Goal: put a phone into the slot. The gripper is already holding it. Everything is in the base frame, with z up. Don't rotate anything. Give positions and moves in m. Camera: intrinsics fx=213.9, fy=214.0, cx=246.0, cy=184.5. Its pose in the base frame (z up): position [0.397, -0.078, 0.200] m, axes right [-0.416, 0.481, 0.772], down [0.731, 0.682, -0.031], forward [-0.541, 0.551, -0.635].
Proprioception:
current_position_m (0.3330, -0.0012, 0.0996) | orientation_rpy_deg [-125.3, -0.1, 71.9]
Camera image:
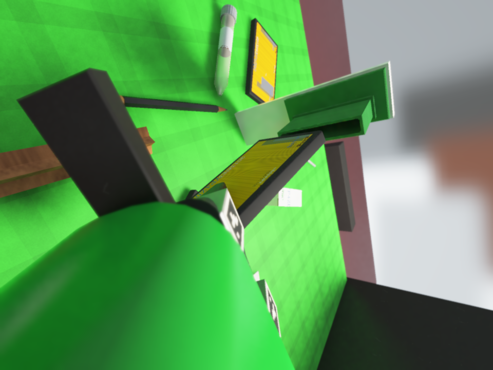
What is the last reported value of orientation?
[-125.3, -0.1, 71.9]
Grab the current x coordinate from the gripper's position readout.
0.3330 m
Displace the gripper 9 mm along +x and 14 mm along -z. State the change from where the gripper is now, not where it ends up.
(0.0090, 0.0000, -0.0140)
